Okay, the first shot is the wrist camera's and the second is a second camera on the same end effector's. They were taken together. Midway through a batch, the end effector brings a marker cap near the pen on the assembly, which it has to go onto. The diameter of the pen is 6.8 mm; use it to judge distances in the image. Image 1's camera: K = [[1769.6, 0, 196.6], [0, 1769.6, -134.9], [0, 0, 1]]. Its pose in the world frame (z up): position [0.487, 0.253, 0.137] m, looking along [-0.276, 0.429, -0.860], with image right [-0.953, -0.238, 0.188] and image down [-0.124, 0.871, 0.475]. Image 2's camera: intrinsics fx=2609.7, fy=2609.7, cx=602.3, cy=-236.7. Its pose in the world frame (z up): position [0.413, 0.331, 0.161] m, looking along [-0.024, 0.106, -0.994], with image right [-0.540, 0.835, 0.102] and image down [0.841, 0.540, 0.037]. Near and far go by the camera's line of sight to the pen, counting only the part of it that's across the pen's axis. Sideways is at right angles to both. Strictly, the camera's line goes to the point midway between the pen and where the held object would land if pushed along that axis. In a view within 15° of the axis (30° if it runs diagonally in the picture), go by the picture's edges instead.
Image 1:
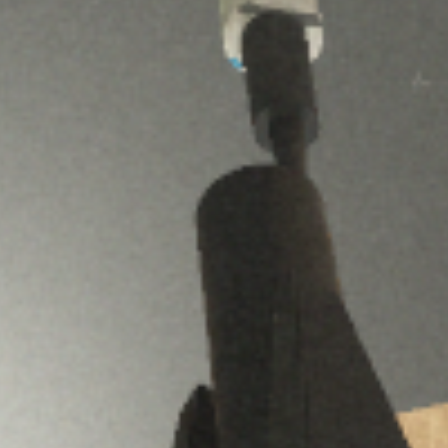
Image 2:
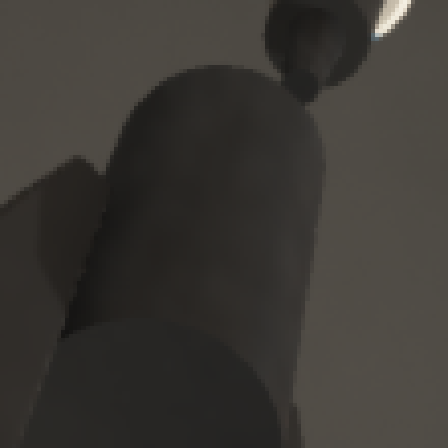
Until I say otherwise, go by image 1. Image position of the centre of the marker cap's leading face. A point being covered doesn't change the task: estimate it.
(259, 213)
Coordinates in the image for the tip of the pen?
(295, 196)
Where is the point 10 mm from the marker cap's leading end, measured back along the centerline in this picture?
(272, 296)
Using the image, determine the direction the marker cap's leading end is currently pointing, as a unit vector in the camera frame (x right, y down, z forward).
[-0.07, -0.48, 0.87]
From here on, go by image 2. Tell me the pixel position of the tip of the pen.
(300, 87)
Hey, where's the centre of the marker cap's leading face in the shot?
(220, 164)
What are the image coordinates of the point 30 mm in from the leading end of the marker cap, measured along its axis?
(158, 388)
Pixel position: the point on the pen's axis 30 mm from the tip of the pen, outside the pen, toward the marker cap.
(232, 290)
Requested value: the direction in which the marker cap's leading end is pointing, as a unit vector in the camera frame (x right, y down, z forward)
[-0.06, -0.15, 0.99]
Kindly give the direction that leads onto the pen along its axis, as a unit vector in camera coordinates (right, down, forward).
[-0.02, -0.17, 0.99]
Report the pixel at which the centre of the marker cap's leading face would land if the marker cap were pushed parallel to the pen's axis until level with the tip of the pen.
(233, 132)
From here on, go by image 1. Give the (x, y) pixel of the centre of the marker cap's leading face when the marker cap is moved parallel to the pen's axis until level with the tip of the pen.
(255, 173)
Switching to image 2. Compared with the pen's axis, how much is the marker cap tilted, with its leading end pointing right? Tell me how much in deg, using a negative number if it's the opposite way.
-1.9
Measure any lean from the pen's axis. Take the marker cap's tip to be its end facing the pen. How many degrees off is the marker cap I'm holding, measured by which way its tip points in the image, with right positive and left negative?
-1.9°
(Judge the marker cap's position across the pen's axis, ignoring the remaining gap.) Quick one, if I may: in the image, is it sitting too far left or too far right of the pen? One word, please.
left
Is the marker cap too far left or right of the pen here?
left
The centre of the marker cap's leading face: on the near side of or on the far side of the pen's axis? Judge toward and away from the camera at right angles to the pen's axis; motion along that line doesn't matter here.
far side
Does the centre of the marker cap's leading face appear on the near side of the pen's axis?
no
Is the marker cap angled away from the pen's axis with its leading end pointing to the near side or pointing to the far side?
far side
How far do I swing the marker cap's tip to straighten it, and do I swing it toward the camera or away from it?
1.7°, toward the camera
